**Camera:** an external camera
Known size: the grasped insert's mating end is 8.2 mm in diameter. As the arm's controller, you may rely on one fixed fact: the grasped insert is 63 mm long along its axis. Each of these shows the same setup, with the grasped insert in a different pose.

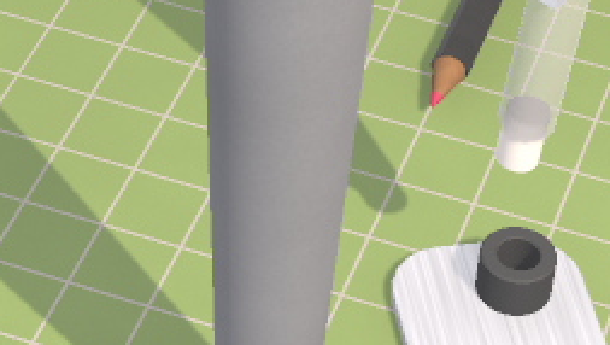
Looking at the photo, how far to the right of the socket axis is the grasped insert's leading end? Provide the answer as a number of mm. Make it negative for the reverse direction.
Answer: -3

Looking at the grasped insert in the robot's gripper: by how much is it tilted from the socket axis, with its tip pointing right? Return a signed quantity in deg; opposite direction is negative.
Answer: -5

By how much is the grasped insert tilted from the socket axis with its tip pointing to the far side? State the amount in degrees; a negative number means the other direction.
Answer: -4

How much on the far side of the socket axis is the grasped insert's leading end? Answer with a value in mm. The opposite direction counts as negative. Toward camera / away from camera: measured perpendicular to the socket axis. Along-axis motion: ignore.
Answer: -5
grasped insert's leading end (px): (516, 158)
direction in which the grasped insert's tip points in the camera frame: [-0.14, 0.74, 0.66]
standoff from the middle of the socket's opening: 29 mm

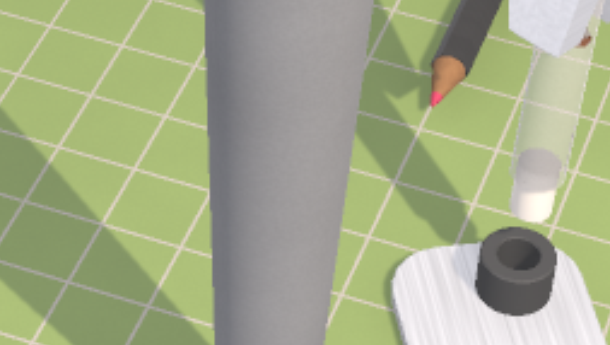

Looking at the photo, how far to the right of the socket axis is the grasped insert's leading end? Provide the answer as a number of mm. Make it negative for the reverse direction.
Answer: +1

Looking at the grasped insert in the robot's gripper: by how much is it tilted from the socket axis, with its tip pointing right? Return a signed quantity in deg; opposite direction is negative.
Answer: -2

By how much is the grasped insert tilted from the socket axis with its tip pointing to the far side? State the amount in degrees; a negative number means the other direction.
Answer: -6

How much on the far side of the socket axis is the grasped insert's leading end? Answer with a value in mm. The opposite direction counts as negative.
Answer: +1
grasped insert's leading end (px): (530, 209)
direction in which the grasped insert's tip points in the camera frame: [-0.10, 0.77, 0.63]
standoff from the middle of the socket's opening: 11 mm

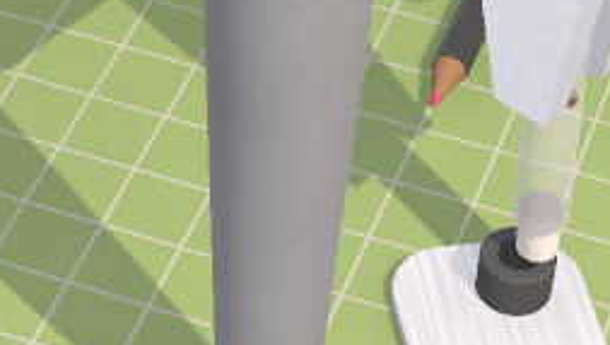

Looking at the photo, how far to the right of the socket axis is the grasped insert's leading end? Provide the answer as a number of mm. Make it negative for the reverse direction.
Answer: +3

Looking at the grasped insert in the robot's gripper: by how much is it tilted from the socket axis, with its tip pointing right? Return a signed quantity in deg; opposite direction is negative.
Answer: +2

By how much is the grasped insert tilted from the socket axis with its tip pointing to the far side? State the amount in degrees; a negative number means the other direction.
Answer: +1

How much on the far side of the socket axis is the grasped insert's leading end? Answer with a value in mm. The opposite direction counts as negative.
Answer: +1
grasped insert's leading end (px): (537, 247)
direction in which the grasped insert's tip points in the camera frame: [0.00, 0.70, 0.72]
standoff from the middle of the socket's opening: 2 mm

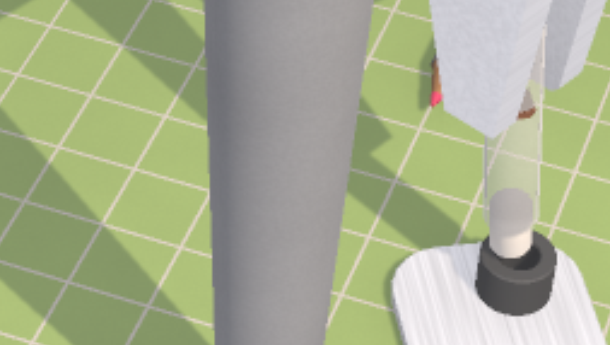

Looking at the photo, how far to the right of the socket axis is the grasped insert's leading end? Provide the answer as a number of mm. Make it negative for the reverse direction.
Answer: -2

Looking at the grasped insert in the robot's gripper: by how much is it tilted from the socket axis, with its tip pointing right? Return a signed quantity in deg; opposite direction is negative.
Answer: +5

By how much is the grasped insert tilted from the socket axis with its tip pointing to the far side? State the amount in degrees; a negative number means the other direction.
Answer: +6

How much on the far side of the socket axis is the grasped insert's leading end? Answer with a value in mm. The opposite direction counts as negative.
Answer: 0
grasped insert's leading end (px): (510, 242)
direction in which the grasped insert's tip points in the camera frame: [0.05, 0.63, 0.77]
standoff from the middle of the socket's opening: 2 mm

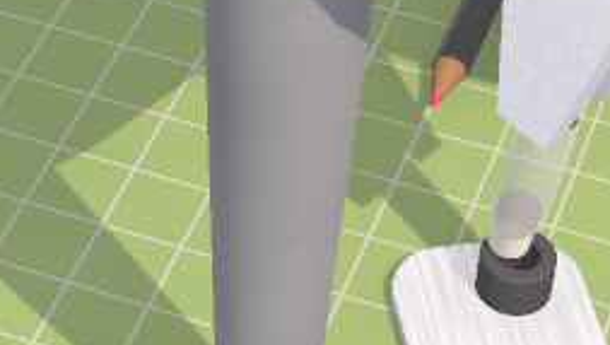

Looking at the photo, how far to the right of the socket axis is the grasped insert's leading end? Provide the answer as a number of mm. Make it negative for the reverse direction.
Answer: -2

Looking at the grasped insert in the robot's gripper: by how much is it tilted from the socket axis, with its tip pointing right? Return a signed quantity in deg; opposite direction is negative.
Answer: -6

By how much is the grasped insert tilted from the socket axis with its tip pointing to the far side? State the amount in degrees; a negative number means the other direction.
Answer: +7

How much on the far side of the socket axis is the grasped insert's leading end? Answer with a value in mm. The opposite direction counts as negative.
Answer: +2
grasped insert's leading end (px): (508, 242)
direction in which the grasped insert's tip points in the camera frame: [-0.13, 0.60, 0.79]
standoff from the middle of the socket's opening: 1 mm

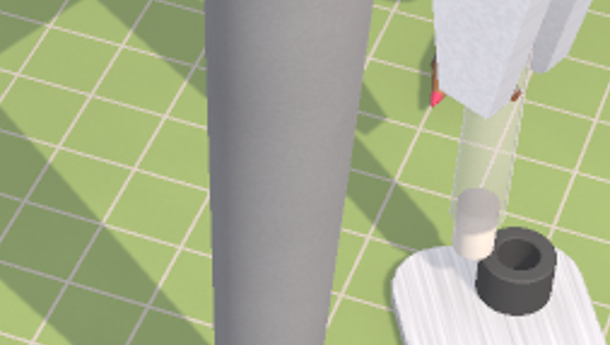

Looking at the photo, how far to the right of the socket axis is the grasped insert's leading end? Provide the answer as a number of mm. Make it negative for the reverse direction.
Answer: -9

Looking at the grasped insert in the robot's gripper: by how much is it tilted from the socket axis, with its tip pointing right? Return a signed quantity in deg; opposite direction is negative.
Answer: -1

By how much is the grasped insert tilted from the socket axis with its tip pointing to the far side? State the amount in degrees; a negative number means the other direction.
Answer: -1
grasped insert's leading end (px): (472, 245)
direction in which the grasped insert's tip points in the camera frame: [-0.06, 0.72, 0.69]
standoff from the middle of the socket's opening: 0 mm

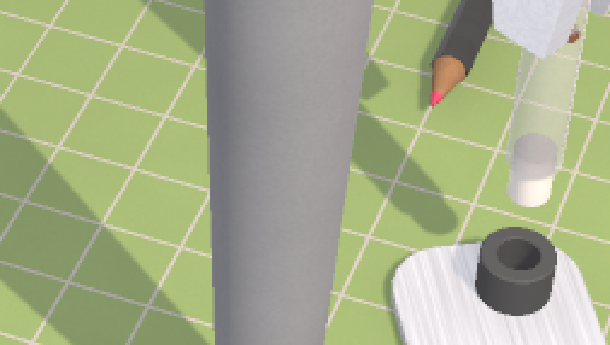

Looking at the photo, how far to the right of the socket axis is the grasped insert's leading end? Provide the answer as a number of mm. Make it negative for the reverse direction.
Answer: 0

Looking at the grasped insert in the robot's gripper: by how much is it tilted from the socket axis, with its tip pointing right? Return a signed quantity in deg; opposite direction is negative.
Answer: 0

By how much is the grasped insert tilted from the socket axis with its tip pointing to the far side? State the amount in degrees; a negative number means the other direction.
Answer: 0

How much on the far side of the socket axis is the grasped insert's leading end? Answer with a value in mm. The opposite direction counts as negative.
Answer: 0
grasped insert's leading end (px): (528, 192)
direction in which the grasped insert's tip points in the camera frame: [-0.05, 0.71, 0.71]
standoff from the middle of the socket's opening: 17 mm

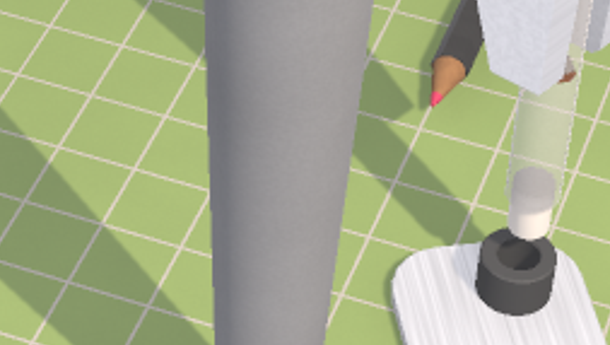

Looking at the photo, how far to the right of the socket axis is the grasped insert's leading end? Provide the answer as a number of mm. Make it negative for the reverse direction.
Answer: +1

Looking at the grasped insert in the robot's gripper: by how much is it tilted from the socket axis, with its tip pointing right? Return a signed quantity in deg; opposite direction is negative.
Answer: +1

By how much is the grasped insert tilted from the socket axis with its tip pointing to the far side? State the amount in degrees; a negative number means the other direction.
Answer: +1

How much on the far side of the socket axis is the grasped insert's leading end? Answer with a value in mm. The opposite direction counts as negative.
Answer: +1
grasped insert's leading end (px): (528, 225)
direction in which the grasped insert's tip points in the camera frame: [-0.03, 0.70, 0.71]
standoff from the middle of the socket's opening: 7 mm
